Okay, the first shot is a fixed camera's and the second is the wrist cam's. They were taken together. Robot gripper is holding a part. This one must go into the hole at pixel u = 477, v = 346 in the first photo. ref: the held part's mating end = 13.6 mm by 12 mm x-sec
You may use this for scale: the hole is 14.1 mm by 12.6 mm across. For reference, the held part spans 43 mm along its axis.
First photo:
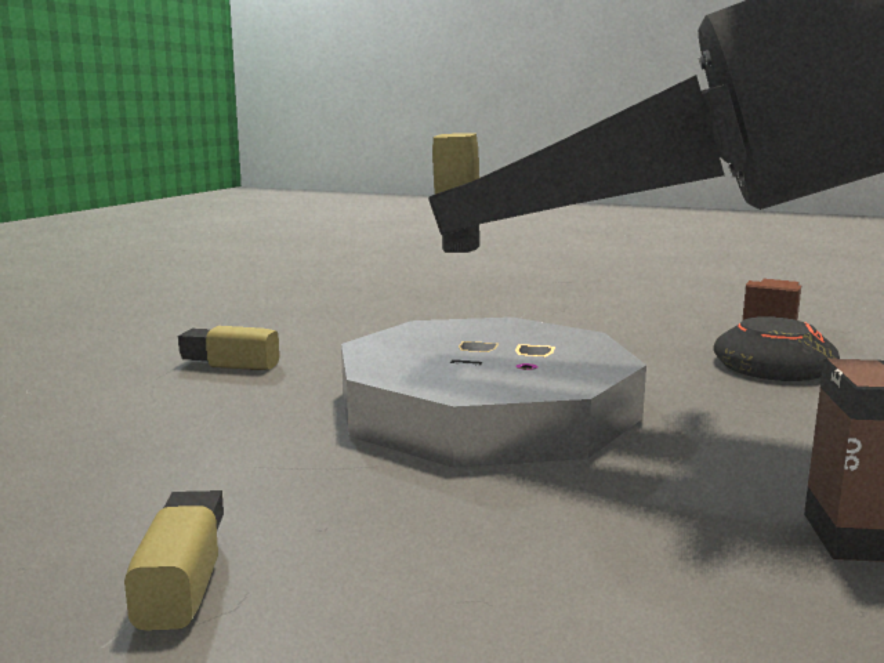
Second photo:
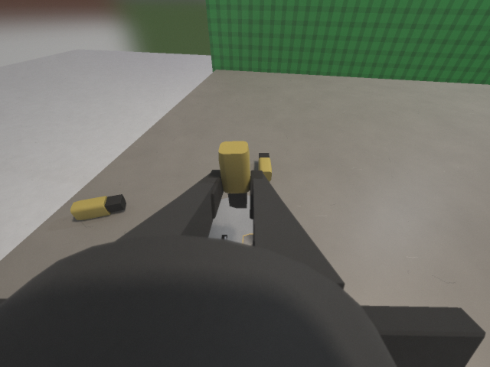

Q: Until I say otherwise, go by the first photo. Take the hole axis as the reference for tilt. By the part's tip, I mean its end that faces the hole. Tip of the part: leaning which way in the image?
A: Right
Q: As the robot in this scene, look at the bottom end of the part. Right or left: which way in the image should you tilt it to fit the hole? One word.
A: left
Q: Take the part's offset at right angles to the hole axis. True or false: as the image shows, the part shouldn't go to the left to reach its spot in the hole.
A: True
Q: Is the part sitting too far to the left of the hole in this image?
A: Yes
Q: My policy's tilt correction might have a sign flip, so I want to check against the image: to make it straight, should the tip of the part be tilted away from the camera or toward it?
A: The tip should be tilted toward the camera.
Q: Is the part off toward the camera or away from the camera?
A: toward the camera
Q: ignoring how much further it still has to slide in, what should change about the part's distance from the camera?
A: make it farther
